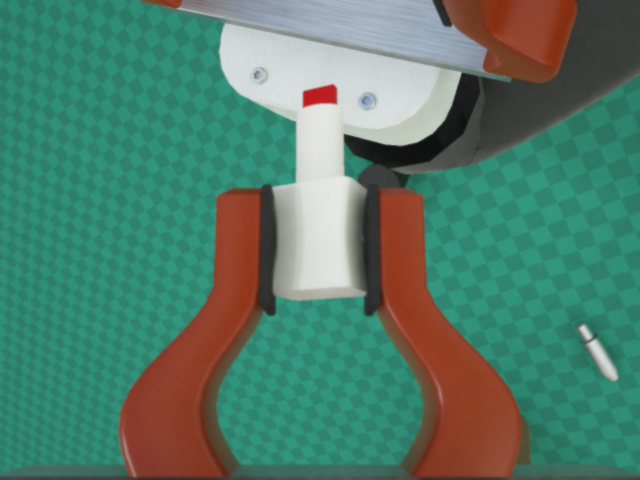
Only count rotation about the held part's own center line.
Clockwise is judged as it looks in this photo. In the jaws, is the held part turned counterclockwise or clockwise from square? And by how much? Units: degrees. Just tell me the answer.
26 degrees counterclockwise

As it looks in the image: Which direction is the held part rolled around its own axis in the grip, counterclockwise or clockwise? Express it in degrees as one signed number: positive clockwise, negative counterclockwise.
-26

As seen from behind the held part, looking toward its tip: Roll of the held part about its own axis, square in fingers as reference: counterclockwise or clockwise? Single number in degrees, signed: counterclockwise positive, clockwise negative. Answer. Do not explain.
26

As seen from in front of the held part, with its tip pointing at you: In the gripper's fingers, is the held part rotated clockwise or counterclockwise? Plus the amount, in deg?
26 degrees clockwise
